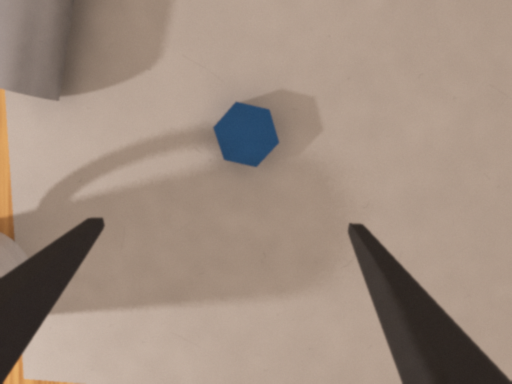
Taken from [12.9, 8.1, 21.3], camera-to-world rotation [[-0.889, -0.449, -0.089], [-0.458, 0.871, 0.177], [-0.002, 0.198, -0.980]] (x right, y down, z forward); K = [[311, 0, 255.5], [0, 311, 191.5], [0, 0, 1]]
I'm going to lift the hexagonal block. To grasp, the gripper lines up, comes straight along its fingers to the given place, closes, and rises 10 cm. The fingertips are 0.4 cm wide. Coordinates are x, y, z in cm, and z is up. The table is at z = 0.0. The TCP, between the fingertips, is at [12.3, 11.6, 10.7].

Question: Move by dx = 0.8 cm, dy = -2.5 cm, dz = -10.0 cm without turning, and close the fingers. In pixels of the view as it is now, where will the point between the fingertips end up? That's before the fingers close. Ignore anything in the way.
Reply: [246, 140]

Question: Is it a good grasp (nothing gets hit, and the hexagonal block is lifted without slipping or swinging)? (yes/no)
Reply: yes

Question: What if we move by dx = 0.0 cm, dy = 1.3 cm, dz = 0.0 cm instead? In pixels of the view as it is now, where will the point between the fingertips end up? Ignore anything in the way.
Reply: [211, 253]

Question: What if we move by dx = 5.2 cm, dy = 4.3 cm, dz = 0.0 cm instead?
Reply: [47, 261]
